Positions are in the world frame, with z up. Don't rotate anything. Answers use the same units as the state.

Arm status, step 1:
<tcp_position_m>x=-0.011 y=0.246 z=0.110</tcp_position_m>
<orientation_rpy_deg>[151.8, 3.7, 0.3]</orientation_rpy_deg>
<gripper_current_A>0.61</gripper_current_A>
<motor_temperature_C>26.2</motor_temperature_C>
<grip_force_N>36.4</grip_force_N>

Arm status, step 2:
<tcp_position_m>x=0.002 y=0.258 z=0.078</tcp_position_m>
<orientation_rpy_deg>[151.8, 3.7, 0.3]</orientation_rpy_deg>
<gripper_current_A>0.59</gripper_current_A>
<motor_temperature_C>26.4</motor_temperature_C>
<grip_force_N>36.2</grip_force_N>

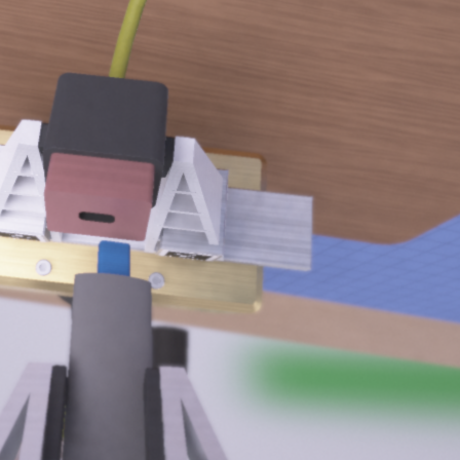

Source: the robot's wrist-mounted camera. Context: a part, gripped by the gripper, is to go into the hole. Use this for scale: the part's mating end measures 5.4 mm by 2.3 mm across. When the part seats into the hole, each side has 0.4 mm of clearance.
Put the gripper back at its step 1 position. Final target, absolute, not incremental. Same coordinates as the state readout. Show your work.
Now at x=0.002 y=0.258 z=0.078
Move by x=-0.013 y=-0.012 z=0.032
x: 0.002 - 0.013 = -0.011
y: 0.258 - 0.012 = 0.246
z: 0.078 + 0.032 = 0.110
=> x=-0.011 y=0.246 z=0.110
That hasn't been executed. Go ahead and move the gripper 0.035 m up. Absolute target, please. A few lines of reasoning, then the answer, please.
Now at x=0.002 y=0.258 z=0.078
Move by x=0.000 y=0.000 z=0.035
x: 0.002 + 0.000 = 0.002
y: 0.258 + 0.000 = 0.258
z: 0.078 + 0.035 = 0.113
=> x=0.002 y=0.258 z=0.113
